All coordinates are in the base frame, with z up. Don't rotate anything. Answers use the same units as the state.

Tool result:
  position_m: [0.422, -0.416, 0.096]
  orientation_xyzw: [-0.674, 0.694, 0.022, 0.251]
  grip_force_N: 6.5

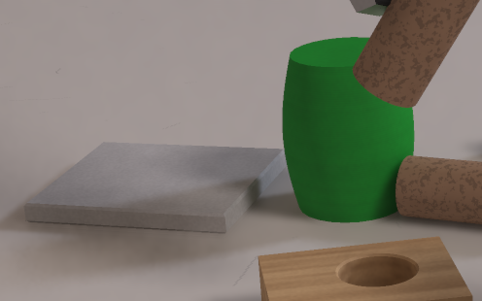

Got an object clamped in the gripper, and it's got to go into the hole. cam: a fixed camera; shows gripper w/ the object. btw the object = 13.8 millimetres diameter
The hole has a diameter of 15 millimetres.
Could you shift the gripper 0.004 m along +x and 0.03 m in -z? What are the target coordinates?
[0.426, -0.416, 0.066]

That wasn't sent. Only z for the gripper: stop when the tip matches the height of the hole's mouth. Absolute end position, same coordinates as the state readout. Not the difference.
[0.422, -0.416, 0.063]
